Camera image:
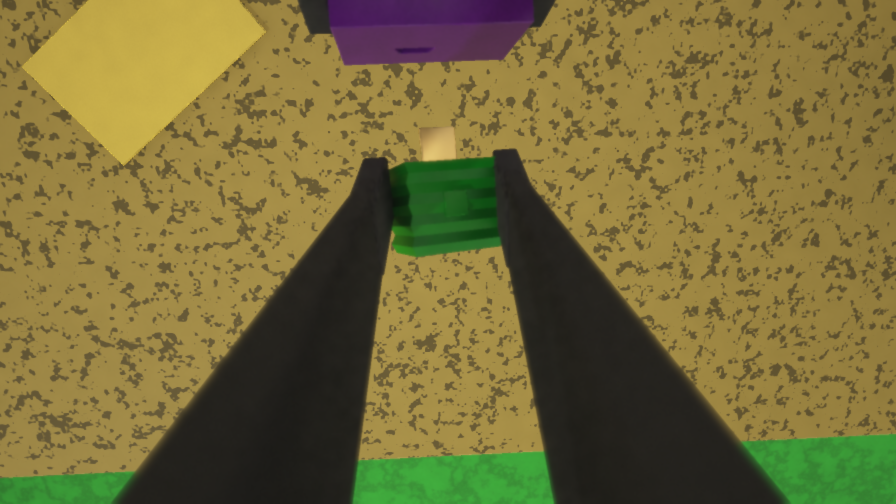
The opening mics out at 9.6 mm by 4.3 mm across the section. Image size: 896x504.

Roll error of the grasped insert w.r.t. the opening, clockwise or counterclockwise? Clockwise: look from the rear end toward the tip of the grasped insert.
clockwise

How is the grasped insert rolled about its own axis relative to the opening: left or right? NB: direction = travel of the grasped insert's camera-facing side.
right

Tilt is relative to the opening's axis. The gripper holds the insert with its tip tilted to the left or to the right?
The tip is tilted to the left.

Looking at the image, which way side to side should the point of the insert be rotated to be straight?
Right

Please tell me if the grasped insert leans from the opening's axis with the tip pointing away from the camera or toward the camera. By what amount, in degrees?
away, 2°

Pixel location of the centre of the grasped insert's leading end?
[434, 128]

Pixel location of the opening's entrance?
[414, 50]

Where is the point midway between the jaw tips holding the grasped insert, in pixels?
[441, 183]

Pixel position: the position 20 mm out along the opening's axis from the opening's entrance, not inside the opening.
[420, 134]

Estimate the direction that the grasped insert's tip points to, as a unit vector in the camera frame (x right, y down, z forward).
[-0.10, -0.99, -0.09]

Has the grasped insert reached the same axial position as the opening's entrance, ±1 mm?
no
